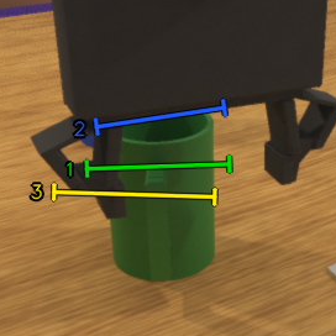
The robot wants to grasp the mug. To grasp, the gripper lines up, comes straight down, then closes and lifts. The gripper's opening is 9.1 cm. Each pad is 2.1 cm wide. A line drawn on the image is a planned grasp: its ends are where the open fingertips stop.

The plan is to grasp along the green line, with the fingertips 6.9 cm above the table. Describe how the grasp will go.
It's held firmly, and lifts cleanly.
